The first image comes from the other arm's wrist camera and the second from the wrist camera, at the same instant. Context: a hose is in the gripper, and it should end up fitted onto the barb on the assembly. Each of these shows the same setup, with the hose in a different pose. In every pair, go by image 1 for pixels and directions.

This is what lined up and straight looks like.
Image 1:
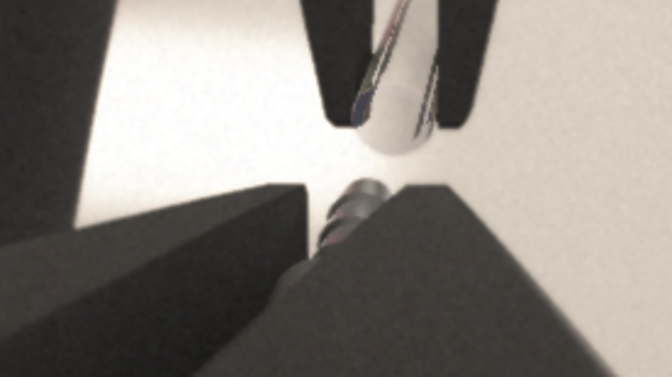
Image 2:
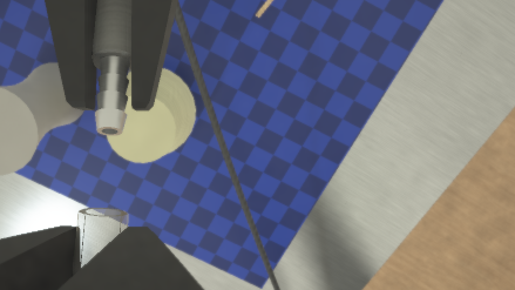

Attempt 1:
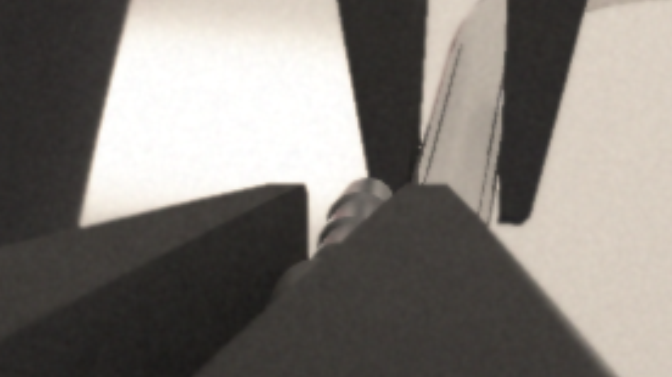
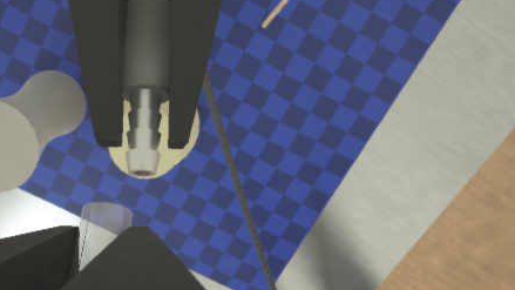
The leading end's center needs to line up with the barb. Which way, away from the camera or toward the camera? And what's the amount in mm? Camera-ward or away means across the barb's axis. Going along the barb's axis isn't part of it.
Toward, 7 mm
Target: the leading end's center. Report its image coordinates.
[443, 230]
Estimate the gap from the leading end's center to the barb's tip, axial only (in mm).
8 mm

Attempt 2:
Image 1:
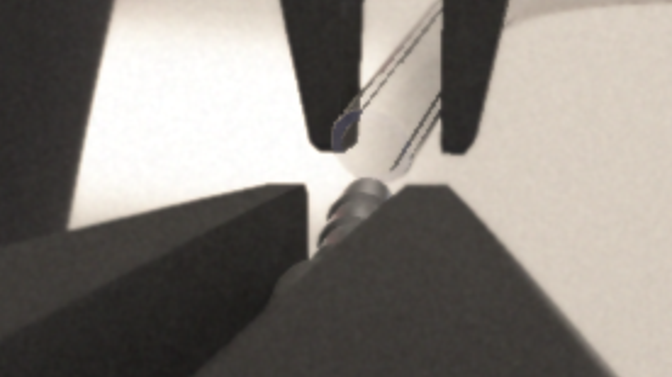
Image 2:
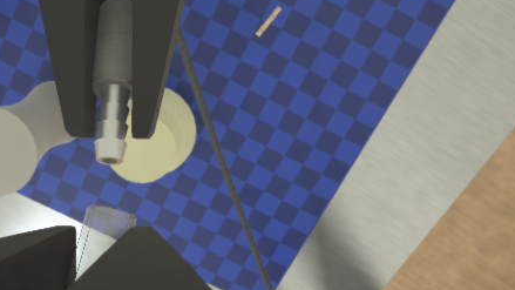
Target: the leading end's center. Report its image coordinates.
[371, 147]
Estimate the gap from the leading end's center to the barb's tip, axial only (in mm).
14 mm

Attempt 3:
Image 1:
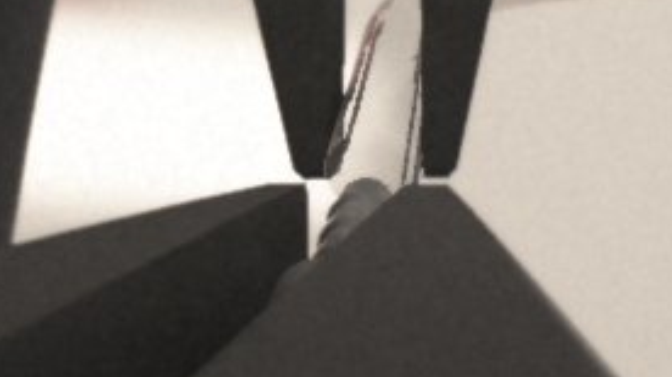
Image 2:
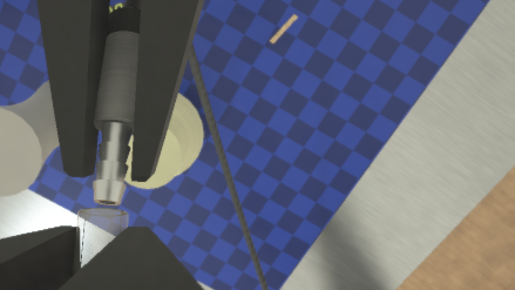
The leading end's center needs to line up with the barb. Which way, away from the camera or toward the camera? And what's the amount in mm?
Away, 2 mm
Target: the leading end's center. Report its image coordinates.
[372, 171]
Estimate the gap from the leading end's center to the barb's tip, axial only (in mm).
3 mm

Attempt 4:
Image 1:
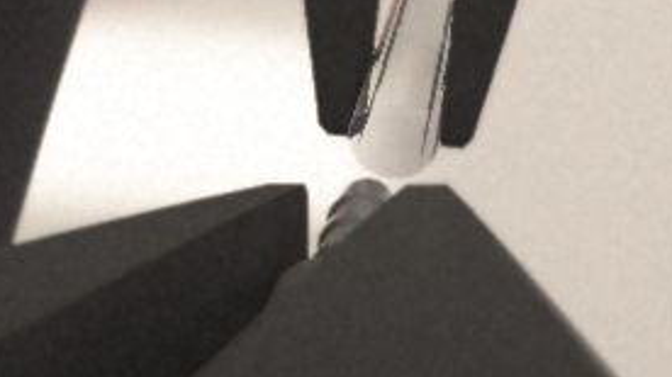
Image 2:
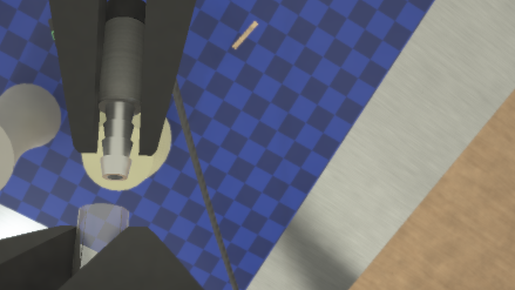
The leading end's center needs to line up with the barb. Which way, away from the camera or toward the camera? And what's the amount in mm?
Away, 3 mm
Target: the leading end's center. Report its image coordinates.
[392, 142]
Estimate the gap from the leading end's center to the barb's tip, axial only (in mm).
10 mm

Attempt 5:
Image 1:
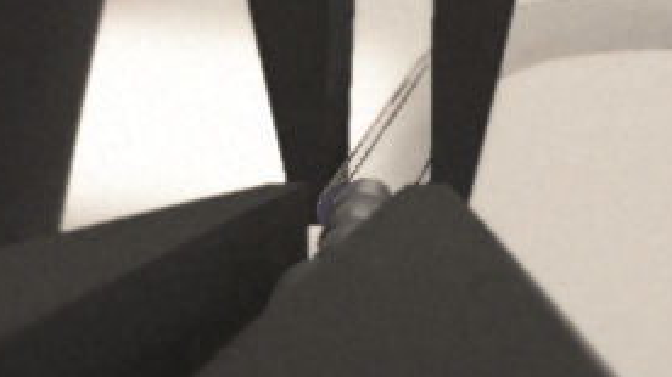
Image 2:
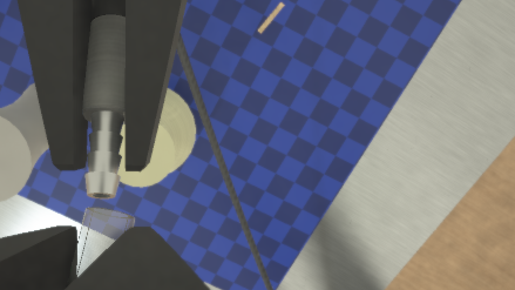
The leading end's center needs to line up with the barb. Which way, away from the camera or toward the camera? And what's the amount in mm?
Toward, 6 mm
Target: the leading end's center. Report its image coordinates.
[360, 220]
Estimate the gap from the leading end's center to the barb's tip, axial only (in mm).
3 mm
